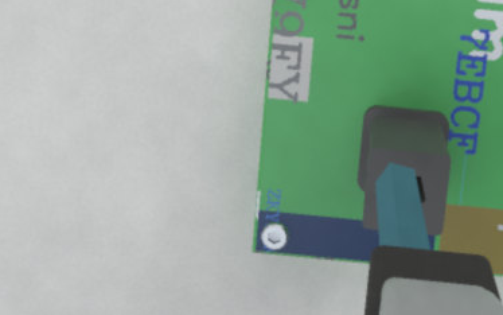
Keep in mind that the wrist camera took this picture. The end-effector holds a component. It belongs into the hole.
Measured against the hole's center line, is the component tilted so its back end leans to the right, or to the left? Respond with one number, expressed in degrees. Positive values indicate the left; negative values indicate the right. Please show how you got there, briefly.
Leading end at (397, 181)
20 mm back along its center line: (403, 226)
If it were straight, that would be at (398, 216)
The difference has a component of 3.7 px to the right
At about 6.27 px/mm, that's 3.7 / 6.27 = 0.6 mm
Its back end leans asin(0.6 / 20) = 2° that way, so its leading end points to the left
Answer: -2
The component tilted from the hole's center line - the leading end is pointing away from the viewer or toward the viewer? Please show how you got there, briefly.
Leading end at (397, 181)
20 mm back along its center line: (403, 226)
If it were straight, that would be at (398, 216)
The difference has a component of 9.8 px away from the viewer
At about 6.03 px/mm, that's 9.8 / 6.03 = 1.6 mm
Its back end leans asin(1.6 / 20) = 5° that way, so its leading end points toward the viewer
Answer: Toward
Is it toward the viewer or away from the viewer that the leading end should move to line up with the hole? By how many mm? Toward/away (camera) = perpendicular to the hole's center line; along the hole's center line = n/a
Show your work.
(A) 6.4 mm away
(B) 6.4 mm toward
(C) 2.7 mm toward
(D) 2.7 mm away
Leading end at (397, 181), hole at (406, 192)
Gap along the axis ≈ 14.2 mm
Pushed straight in, it lands at (396, 162)
Its miss has a component of 30.9 px toward the viewer
Scale that way ≈ 4.86 px/mm
Offset = 30.9 / 4.86 = 6.4 mm
Answer: A
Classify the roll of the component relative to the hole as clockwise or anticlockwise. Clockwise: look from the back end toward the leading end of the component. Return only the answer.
Clockwise
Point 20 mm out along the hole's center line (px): (409, 225)
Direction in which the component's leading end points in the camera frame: [-0.03, -0.23, 0.97]
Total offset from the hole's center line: 6.6 mm
